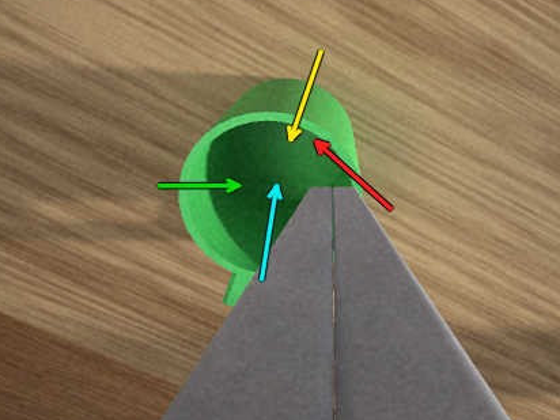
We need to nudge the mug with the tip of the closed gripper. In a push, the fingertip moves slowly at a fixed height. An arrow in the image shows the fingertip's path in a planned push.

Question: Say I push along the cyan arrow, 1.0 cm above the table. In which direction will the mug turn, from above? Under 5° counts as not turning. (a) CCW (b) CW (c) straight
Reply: c
